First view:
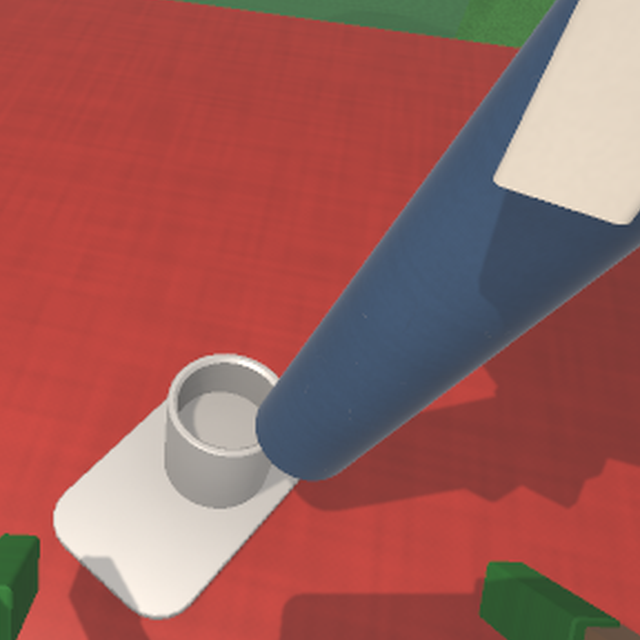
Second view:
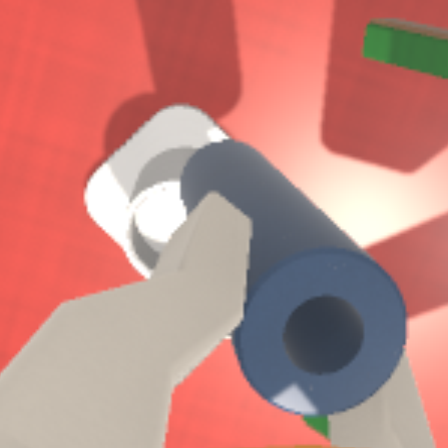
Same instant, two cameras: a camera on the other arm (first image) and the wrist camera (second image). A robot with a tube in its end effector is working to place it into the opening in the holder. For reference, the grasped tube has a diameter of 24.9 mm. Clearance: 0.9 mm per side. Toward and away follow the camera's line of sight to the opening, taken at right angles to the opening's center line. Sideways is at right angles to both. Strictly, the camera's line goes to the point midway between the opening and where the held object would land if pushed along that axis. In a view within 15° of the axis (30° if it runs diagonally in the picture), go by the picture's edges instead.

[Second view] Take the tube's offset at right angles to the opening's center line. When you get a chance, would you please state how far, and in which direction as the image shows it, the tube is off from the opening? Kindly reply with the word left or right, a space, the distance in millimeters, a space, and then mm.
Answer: right 11.3 mm

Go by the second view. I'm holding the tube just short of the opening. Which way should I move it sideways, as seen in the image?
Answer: Left.

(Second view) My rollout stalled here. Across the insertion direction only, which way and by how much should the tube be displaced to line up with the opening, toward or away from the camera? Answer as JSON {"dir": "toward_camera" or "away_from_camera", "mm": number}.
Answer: {"dir": "away_from_camera", "mm": 17.3}

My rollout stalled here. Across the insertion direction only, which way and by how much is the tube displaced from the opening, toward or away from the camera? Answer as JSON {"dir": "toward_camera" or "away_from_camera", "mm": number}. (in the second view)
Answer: {"dir": "toward_camera", "mm": 17.3}

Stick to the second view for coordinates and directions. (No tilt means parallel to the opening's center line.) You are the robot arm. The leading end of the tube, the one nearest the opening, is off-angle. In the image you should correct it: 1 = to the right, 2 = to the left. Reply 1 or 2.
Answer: 1

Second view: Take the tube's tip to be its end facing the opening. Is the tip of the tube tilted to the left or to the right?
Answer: The tip is tilted to the left.

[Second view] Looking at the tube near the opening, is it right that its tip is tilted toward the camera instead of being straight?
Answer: No

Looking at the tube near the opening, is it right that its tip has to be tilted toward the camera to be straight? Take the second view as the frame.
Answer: Yes
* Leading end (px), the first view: [305, 431]
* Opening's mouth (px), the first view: [229, 401]
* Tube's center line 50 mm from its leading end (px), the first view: [425, 309]
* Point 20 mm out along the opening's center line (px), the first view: [240, 352]
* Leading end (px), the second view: [227, 186]
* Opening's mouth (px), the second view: [179, 235]
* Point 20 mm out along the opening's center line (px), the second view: [174, 265]
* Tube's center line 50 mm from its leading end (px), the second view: [257, 232]
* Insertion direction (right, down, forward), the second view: [-0.04, -0.35, 0.94]
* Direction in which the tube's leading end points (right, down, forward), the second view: [-0.18, -0.22, 0.96]
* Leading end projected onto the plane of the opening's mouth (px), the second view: [227, 180]
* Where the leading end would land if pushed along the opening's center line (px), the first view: [300, 442]
